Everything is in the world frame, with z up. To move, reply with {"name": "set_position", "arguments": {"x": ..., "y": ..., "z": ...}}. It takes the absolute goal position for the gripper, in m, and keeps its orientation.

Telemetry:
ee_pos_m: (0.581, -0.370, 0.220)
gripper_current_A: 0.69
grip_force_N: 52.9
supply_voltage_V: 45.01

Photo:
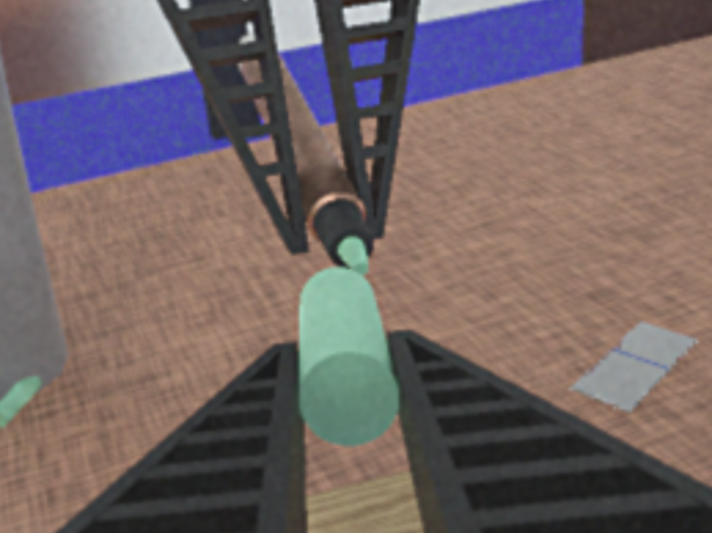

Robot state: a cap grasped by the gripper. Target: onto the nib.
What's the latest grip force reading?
52.9 N
